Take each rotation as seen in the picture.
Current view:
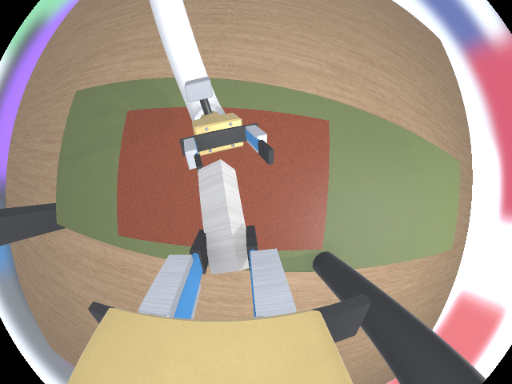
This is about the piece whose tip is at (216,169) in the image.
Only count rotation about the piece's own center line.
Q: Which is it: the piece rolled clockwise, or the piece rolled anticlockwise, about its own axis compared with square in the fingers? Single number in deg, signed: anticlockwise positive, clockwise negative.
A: 24
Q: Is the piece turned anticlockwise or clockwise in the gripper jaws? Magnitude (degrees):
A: 24° anticlockwise
